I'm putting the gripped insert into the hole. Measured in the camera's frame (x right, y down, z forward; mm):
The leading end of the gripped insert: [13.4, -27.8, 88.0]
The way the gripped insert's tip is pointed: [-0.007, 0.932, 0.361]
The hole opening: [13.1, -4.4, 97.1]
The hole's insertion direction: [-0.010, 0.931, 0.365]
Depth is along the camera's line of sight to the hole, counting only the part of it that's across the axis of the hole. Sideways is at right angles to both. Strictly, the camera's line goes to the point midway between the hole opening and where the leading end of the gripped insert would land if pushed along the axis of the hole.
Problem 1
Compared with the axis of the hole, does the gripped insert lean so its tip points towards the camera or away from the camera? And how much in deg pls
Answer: 0°
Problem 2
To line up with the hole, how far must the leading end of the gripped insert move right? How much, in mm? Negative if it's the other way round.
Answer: -0.1
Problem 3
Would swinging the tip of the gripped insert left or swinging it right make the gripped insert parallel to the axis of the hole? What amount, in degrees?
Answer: 0°
